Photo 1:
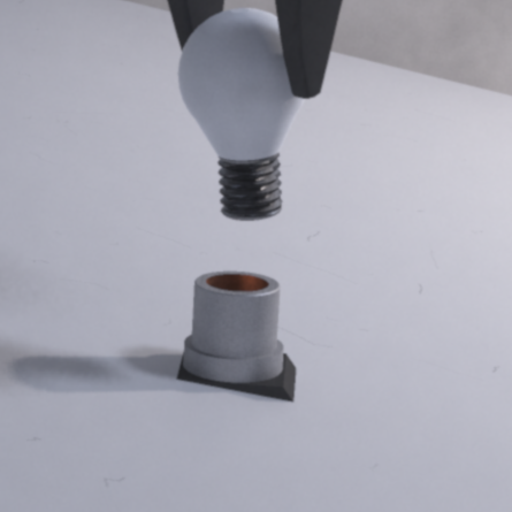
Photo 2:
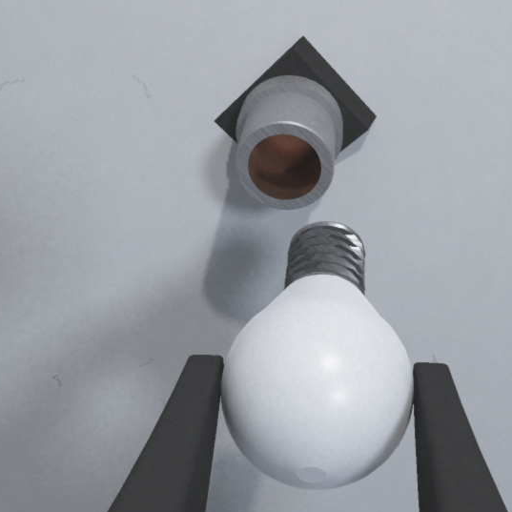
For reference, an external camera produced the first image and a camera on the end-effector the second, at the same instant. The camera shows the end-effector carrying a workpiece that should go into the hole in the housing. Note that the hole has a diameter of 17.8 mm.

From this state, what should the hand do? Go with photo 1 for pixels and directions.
Swing the workpiece's rear end 6.5° right and 4.7° away from the camera, pivoting on its leading end. Move the workpiece 2.8 mm left and 12.6 mm away from the camera. Then push it straight in.
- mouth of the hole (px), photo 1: (237, 282)
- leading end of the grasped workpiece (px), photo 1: (251, 211)
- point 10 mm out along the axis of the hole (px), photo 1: (239, 248)
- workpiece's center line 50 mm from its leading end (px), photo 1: (241, 28)
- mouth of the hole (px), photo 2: (284, 167)
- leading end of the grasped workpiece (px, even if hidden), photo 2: (327, 248)
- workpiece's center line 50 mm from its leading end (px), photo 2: (313, 449)
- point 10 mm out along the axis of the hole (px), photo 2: (281, 188)
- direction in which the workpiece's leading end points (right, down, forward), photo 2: [0.05, -0.67, 0.74]
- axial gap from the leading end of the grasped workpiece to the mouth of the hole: 23.8 mm
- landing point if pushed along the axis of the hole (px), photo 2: (329, 194)
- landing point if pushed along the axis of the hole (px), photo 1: (246, 296)
